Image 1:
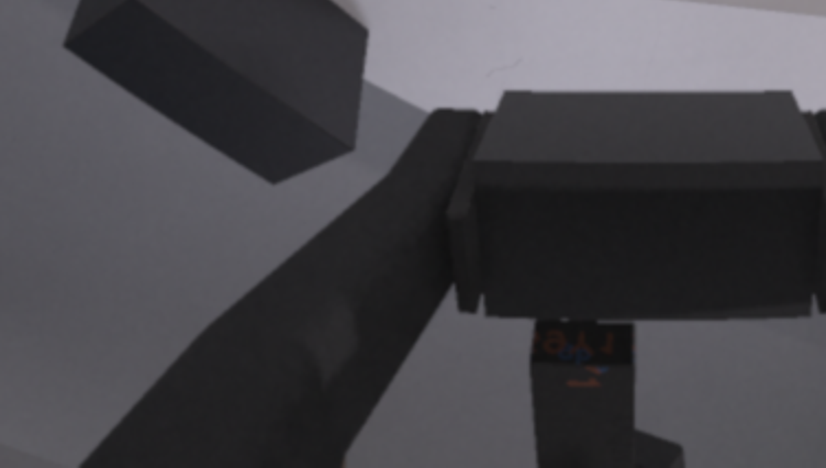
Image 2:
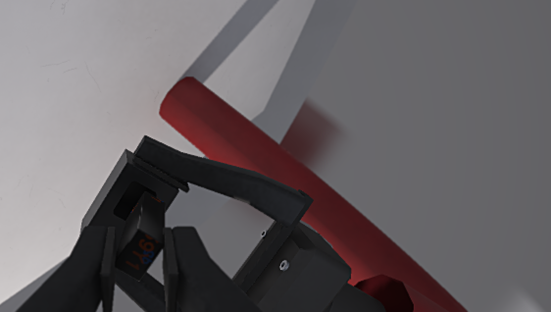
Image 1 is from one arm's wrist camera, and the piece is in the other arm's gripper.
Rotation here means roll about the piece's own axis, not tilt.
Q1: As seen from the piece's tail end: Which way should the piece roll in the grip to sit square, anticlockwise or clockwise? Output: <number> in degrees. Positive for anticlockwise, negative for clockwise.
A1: 32
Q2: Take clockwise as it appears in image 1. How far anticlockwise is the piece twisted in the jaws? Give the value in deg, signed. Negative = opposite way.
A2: 32
